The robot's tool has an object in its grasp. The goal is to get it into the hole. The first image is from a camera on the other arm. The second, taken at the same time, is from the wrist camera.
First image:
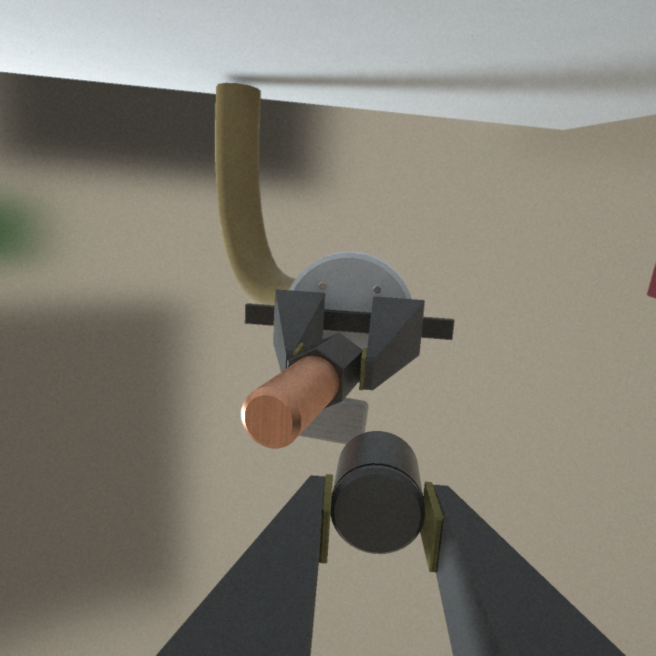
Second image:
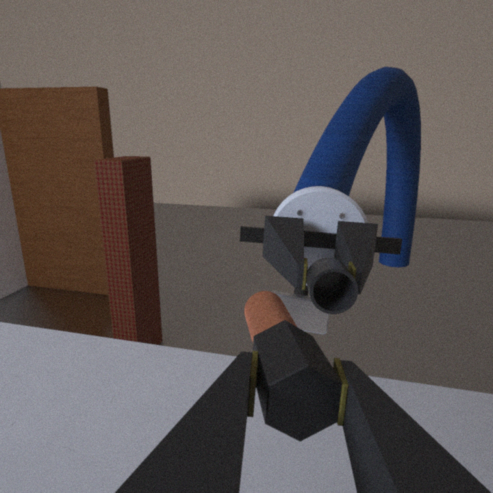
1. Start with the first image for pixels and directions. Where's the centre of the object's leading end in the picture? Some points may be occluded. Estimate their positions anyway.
(268, 420)
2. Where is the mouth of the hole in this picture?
(377, 468)
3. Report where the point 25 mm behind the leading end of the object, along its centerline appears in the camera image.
(297, 395)
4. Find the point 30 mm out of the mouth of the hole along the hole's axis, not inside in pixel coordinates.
(378, 428)
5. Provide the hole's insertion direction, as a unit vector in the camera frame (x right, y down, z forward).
[-0.11, 0.19, -0.98]
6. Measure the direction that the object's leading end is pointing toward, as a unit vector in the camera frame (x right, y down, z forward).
[-0.29, 0.17, -0.94]
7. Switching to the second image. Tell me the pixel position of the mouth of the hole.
(333, 291)
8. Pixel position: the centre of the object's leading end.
(263, 308)
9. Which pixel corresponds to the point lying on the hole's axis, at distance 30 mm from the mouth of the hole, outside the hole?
(345, 315)
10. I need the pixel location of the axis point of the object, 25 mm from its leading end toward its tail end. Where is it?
(272, 330)
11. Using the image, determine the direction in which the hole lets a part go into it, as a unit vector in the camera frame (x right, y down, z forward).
[0.07, -0.21, 0.98]
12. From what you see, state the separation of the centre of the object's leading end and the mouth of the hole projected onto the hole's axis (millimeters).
2.8
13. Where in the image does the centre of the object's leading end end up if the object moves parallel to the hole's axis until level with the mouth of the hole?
(263, 306)
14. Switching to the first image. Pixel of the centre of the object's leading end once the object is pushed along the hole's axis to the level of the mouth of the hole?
(266, 423)
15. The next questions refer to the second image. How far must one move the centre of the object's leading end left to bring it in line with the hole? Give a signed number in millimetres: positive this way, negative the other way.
-34.9
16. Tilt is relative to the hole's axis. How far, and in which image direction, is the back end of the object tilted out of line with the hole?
11° to the right
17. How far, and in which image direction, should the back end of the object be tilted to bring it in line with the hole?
11° to the left
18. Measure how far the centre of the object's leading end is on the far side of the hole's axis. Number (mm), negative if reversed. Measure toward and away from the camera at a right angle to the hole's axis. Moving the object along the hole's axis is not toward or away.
1.8
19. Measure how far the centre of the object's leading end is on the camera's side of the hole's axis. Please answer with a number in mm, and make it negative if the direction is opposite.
-1.8
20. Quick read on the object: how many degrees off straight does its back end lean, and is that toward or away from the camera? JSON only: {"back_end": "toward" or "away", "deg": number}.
{"back_end": "away", "deg": 3}
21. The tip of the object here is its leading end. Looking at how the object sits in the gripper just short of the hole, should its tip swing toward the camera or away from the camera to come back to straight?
Its tip should swing 3° away from the camera.
